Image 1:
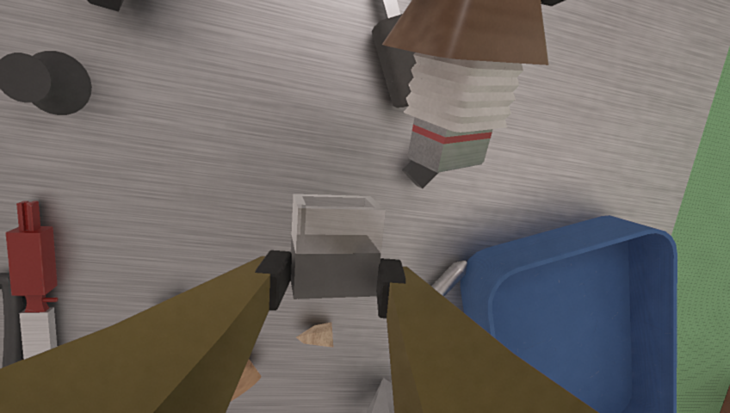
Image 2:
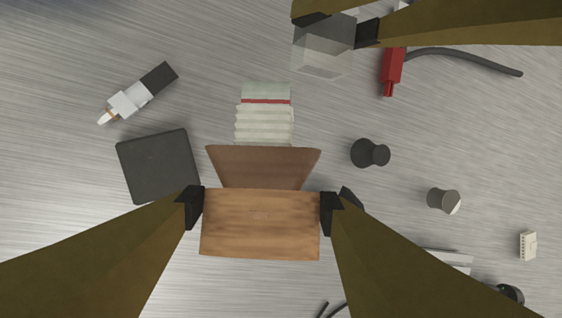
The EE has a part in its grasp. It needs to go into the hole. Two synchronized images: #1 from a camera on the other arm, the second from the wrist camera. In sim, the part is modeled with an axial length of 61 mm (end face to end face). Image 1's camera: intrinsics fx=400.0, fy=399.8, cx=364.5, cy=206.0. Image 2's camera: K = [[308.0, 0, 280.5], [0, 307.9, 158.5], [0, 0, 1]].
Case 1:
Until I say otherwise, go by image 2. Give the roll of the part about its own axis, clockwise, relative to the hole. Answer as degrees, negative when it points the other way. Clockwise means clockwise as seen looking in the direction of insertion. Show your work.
Across its leading end, its midline runs from [246, 86] to [289, 87]
Matched to the hole, that would run from [246, 82] to [288, 91]
So it's rolled about 25° anticlockwise
Answer: -25
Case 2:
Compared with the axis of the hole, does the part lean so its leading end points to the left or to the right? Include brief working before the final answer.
Leading end at [267, 87]
50 mm back along its center line: [260, 223]
If it were straight, that would be at [250, 220]
The difference has a component of 11.8 px to the right
At about 2.81 px/mm, that's 11.8 / 2.81 = 4.2 mm
Its back end leans asin(4.2 / 50) = 5° that way, so its leading end points to the left
Answer: left
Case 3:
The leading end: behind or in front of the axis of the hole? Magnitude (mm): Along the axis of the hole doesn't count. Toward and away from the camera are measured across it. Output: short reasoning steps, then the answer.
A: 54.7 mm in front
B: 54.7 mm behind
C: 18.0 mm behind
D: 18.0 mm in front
Image 2: leading end at [267, 87], hole at [319, 72]
Image 1: leading end at [445, 161], hole at [337, 201]
Let g be the gap along the axis, d the offset away from image 2's camera, and s the offset to the right in image 2
s ≈ -19.5 mm
In image 2 it looks 7.1 mm out along the axis: 0.96 g + 0.3 d + 0.02 s = 7.1
In image 1 it looks 26.1 mm across the axis (right is positive): -0.54 d - 0.84 s = 26.1
Solving: g = 13.4 mm, d = -18.0 mm
Answer: D
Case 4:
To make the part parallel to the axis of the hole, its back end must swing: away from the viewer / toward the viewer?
away
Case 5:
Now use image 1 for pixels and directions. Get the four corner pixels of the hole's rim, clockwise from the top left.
[302, 196], [365, 197], [374, 207], [306, 206]
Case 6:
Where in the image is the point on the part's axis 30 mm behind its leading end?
[475, 31]
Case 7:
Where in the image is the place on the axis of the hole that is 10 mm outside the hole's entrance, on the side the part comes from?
[340, 164]
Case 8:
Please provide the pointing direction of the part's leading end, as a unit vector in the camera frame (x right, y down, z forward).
[-0.13, 0.89, 0.43]
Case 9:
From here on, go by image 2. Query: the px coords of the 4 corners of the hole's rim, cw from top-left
[295, 70], [305, 64], [343, 74], [330, 79]
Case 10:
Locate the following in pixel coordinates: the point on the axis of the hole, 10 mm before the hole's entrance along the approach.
[316, 95]
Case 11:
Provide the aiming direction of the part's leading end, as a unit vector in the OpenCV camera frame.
[0.04, -0.98, 0.20]
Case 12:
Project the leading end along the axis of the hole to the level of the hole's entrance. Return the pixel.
[272, 51]
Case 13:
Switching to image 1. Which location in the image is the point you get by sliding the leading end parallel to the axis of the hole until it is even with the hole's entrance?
[438, 213]
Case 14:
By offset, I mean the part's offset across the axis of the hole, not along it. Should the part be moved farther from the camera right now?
Yes
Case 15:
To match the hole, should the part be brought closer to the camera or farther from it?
Farther
